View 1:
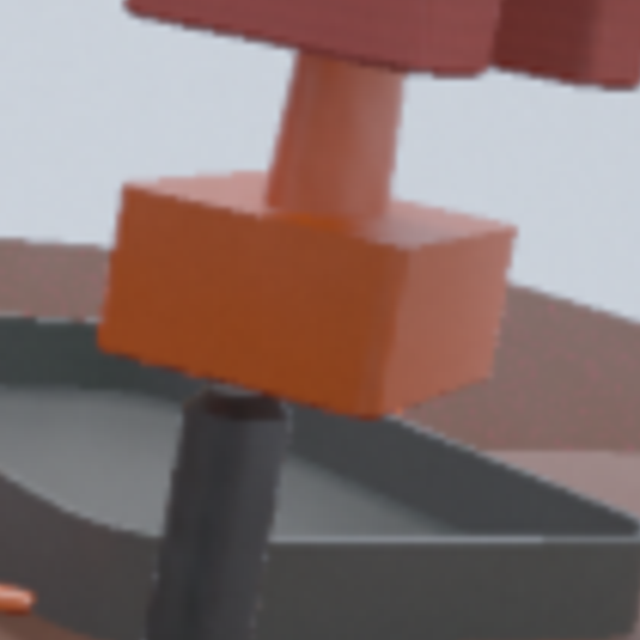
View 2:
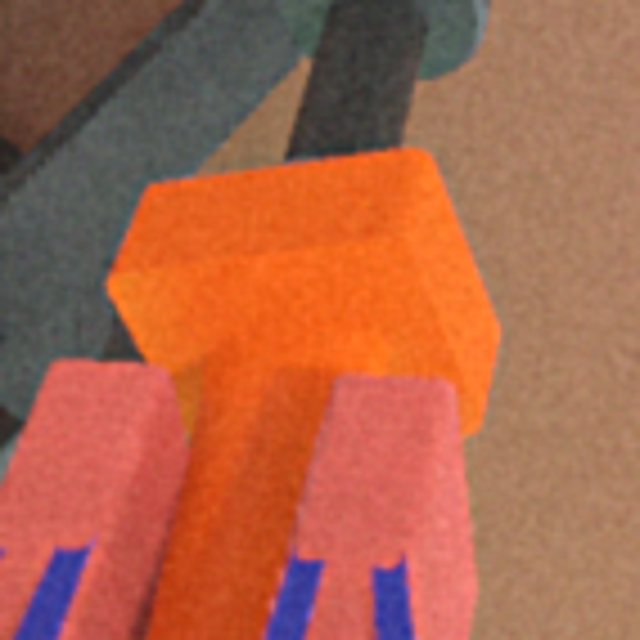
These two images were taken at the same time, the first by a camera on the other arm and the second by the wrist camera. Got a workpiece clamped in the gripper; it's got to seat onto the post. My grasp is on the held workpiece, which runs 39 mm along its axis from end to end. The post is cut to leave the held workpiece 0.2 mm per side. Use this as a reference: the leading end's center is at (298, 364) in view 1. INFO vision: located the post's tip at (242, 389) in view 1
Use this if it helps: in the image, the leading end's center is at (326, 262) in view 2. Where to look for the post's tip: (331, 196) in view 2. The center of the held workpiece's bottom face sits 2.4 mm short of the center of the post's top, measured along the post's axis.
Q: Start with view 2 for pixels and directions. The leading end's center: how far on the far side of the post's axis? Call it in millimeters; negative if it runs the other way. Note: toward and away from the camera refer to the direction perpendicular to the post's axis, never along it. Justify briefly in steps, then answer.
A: View 2: leading end at (326, 262), post at (331, 196)
View 1: leading end at (298, 364), post at (242, 389)
Let g be the gap along the axis, d the offset away from view 2's camera, and s the offset to the right in view 2
s ≈ 0.8 mm
In view 2 it looks 4.3 mm out along the axis: 0.64 g + 0.77 d = 4.3
In view 1 it looks 1.9 mm out along the axis: 0.98 g - 0.14 d + 0.11 s = 1.9
Solving: g = 2.4 mm, d = 3.6 mm
So: 3.6

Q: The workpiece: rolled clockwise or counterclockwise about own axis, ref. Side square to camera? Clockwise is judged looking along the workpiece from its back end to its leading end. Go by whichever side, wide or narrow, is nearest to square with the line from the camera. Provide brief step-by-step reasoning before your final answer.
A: Across its leading end, its midline runs from (188, 281) to (467, 244)
Square to the camera, that would run from (179, 219) to (469, 305)
So it's rolled about 32° counterclockwise
So: Counterclockwise

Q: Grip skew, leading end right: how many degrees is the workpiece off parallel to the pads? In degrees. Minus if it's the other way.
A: 0

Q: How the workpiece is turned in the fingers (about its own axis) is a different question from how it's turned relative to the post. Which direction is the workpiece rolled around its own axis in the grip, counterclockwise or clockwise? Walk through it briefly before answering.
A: Across its leading end, its midline runs from (188, 281) to (467, 244)
Square in the fingers, that would run from (179, 255) to (474, 269)
So it's rolled about 13° counterclockwise
So: Counterclockwise

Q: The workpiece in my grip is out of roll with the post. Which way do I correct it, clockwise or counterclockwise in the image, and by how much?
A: Clockwise, by 13°.

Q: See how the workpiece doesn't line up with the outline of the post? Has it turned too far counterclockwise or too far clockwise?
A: counterclockwise
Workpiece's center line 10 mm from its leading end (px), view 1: (329, 186)
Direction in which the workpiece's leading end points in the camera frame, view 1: [-0.15, 0.97, 0.20]
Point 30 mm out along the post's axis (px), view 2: (241, 536)
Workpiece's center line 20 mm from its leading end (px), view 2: (260, 485)
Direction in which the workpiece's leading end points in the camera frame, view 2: [0.04, -0.69, 0.72]
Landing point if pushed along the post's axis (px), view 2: (332, 239)
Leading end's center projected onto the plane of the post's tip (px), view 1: (290, 406)
